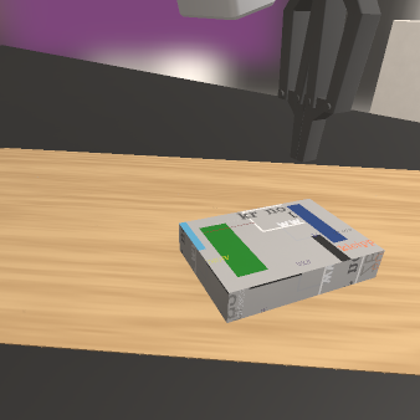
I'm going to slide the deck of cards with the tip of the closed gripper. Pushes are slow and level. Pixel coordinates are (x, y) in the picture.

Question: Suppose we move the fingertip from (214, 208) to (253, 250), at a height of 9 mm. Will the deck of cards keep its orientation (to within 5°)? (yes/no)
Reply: no
